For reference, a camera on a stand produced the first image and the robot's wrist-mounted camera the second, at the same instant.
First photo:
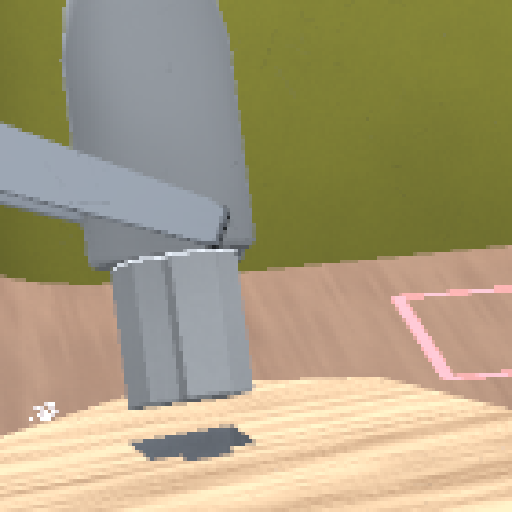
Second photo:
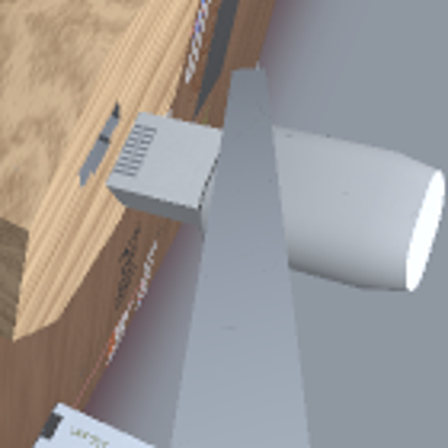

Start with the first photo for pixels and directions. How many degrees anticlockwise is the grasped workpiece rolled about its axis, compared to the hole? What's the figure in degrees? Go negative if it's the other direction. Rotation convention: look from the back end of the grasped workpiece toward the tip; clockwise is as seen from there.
2
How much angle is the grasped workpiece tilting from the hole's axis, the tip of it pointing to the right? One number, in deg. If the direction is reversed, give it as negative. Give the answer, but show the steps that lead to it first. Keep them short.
Tip at [191, 401]
30 mm back along its center line: [153, 113]
If it were straight, that would be at [182, 115]
The difference has a component of 29.4 px to the left
At about 9.8 px/mm, that's 29.4 / 9.8 = 3.0 mm
Its back end leans asin(3.0 / 30) = 6° that way, so its tip points to the right
Answer: 6
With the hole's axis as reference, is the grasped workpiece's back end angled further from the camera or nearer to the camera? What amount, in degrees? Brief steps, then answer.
If it were straight, the grasped workpiece would be seen about 72° from end-on
It's seen about 93° from end-on
Its back end leans 93 - 72 = 21° further from the camera, so its tip points nearer to the camera
Answer: 21° further
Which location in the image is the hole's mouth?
[191, 442]
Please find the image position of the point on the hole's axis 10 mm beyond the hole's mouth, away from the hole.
[189, 350]
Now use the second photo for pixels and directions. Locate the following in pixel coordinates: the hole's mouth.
[100, 144]
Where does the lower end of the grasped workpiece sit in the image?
[130, 158]
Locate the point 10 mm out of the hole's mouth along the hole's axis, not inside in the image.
[165, 173]
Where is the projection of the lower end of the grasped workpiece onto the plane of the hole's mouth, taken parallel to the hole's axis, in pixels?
[100, 145]
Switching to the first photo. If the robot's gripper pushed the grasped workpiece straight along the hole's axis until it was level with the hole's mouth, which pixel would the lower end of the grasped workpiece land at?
[192, 443]
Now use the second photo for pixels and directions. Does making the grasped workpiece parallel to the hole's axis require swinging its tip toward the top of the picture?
yes
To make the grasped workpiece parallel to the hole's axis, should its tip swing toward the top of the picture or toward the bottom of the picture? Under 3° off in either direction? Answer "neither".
up
